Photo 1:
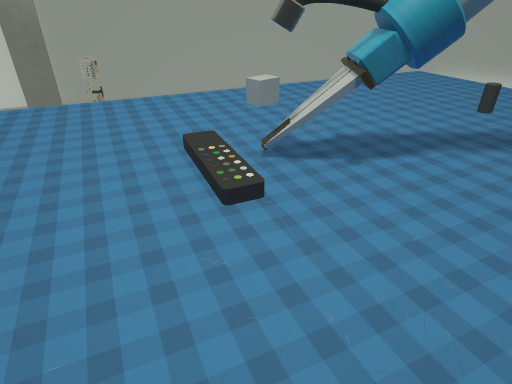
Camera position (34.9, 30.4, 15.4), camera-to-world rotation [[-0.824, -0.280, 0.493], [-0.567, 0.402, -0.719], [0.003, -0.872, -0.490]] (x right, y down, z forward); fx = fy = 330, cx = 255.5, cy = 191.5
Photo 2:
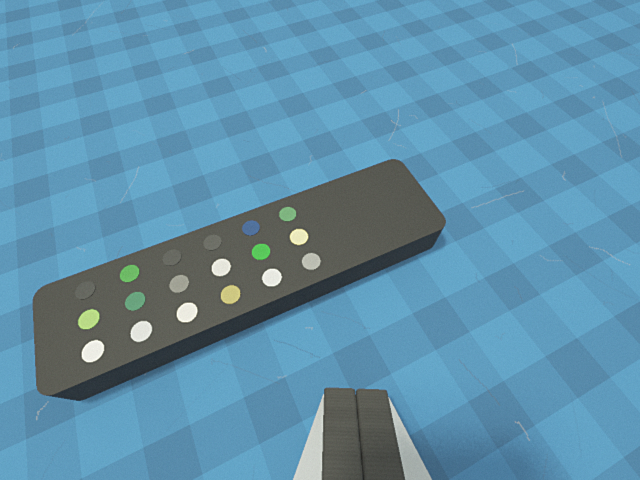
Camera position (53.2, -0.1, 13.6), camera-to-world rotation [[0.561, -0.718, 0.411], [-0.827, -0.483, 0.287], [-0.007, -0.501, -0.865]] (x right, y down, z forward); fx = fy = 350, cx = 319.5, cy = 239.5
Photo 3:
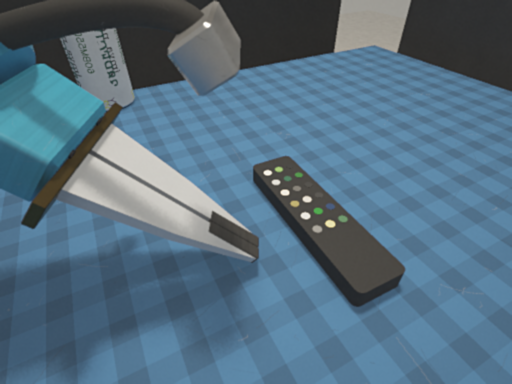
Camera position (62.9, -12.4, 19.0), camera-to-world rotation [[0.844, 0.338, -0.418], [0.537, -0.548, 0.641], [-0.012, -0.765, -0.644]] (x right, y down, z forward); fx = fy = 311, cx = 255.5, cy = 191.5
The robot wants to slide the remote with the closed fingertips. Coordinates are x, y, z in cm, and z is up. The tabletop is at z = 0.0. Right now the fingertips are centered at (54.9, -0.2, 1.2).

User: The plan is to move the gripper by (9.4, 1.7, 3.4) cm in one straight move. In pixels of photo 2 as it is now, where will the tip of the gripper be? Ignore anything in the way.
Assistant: (457, 125)

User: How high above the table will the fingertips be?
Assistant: 4.6 cm

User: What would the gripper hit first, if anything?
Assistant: Nothing
